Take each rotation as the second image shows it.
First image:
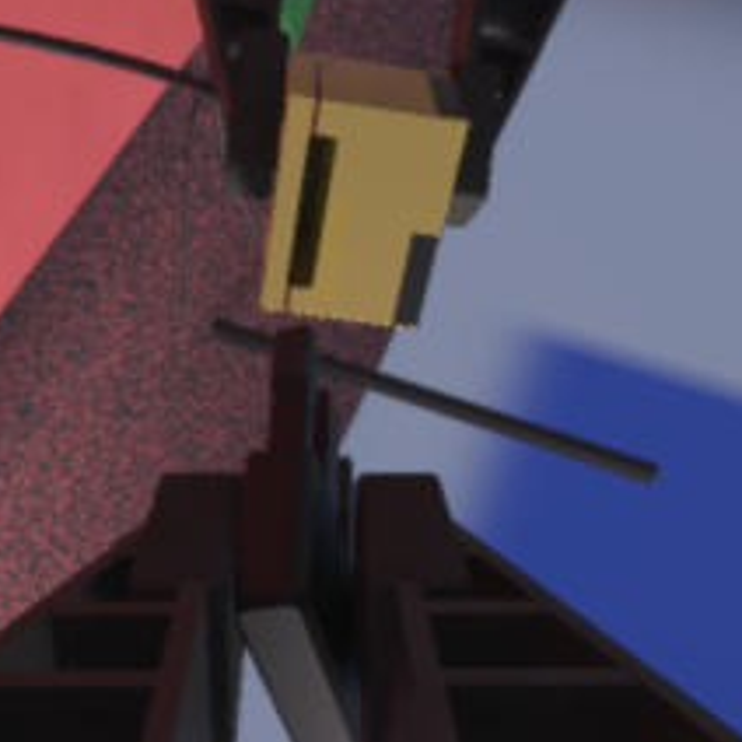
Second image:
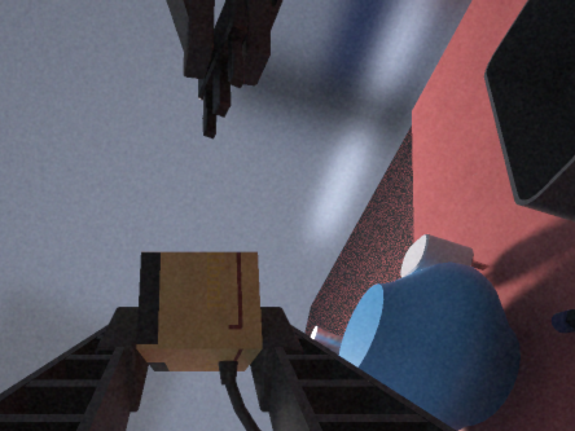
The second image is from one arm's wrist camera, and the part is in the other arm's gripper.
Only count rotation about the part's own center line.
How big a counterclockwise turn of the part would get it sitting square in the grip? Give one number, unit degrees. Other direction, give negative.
13.9
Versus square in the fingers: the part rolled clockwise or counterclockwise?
clockwise
